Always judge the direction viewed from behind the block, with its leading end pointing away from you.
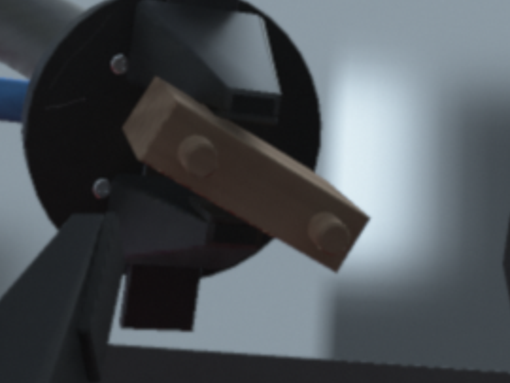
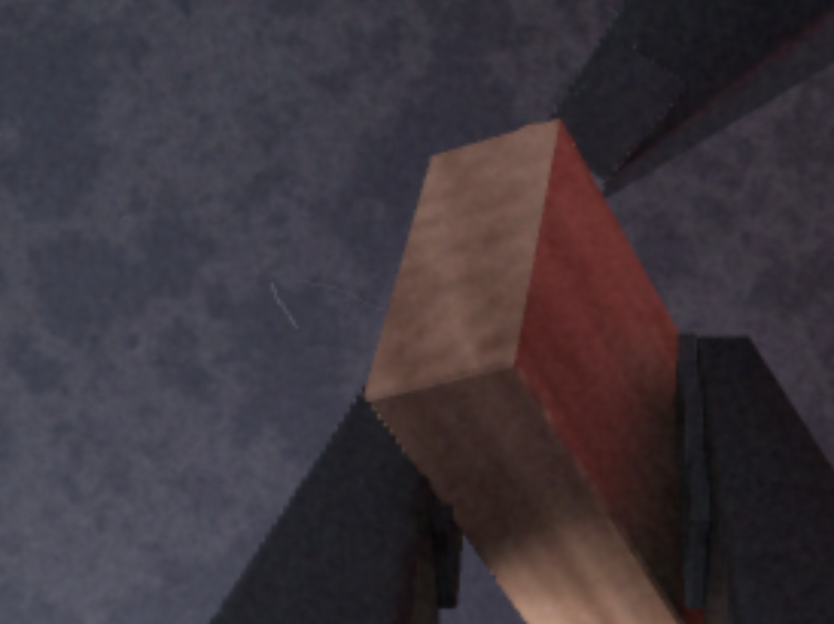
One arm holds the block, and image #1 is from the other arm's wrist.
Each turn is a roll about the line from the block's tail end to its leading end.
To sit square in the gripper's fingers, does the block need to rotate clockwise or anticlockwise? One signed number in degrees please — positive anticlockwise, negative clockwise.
-24
